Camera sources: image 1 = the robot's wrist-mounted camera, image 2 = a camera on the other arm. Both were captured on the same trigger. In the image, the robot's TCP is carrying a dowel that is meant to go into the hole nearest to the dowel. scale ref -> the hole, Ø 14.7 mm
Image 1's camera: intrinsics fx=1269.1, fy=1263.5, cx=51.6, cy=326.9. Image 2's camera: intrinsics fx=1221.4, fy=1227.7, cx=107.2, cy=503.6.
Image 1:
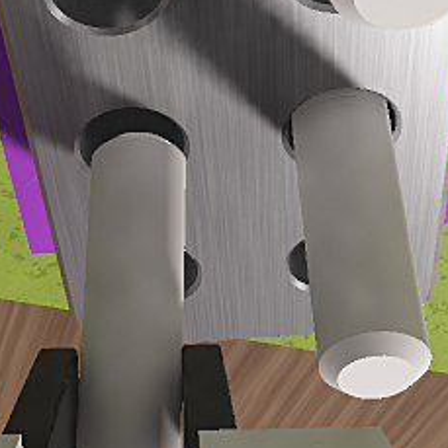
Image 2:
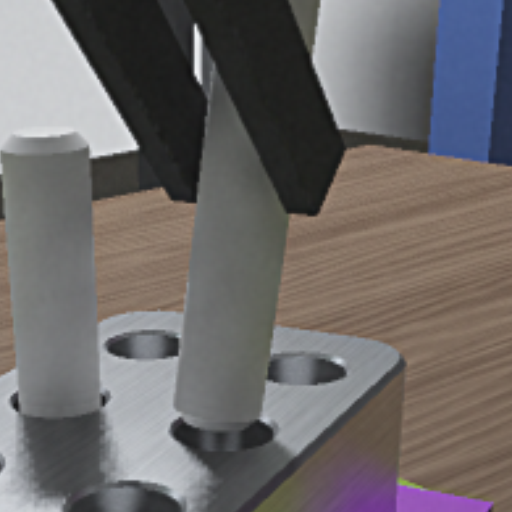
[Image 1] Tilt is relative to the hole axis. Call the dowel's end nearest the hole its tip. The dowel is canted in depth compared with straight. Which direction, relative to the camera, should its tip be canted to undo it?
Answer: Away from the camera
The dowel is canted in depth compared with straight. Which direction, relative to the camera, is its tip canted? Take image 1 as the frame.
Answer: Toward the camera
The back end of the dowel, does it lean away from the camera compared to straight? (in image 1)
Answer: Yes
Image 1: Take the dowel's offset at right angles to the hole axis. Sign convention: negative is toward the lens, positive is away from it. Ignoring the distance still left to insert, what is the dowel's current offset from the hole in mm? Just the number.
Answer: -1
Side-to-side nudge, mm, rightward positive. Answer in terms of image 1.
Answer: -1 mm
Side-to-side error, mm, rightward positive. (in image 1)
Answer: 1 mm
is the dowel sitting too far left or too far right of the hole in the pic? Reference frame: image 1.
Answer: too far right
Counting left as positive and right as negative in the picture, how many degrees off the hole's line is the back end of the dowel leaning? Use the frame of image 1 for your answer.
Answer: 2°
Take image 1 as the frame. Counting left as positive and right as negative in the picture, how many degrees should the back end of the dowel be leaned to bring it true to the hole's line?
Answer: -2°
